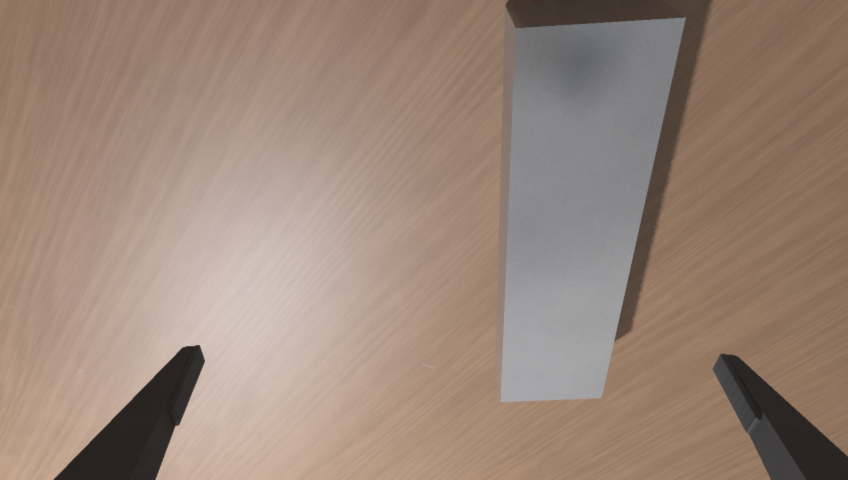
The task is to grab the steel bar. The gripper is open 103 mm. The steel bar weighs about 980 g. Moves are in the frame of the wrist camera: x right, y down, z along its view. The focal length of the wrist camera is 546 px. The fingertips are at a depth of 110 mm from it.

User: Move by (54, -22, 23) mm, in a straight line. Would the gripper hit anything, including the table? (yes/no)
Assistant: no

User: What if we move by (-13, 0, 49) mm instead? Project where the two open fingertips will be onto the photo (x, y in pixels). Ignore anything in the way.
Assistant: (227, 317) and (582, 323)

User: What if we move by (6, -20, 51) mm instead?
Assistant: (295, 249) and (645, 256)

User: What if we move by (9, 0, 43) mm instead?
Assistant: (296, 321) and (664, 327)

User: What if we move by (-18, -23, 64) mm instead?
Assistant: (228, 237) and (552, 243)

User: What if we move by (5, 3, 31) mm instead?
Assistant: (273, 339) and (671, 346)

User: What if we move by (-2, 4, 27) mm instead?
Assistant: (239, 344) and (650, 351)
